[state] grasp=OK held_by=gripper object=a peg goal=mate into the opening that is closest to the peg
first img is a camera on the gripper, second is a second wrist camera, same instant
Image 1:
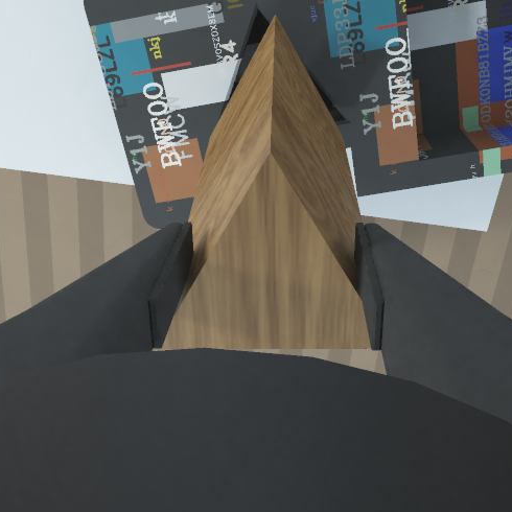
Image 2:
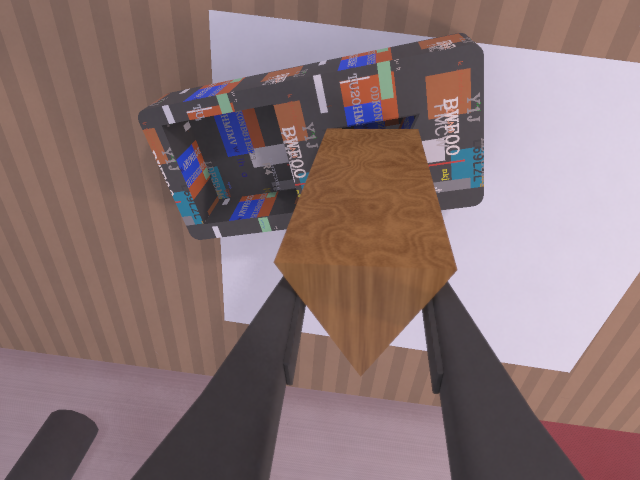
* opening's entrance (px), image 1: (272, 93)
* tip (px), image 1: (276, 98)
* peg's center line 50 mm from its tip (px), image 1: (274, 156)
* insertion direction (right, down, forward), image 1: [0.02, -0.47, 0.88]
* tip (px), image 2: (371, 154)
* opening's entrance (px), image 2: (373, 148)
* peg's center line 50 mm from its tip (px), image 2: (368, 198)
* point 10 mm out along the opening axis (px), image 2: (373, 156)
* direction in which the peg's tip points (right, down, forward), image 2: [0.12, -0.50, 0.85]
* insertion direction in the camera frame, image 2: [0.11, -0.56, 0.82]
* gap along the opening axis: 7.1 mm
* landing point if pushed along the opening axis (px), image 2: (371, 148)
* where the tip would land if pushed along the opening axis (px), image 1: (276, 93)

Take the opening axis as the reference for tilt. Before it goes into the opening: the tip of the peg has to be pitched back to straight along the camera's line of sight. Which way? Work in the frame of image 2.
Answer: Toward the lens

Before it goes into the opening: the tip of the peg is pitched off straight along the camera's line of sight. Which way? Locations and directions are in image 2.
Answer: Away from the lens

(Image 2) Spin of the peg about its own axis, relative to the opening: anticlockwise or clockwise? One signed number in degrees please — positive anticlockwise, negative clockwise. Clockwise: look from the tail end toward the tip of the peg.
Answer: -10

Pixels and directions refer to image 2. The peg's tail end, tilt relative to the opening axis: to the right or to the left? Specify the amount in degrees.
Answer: left, 1°
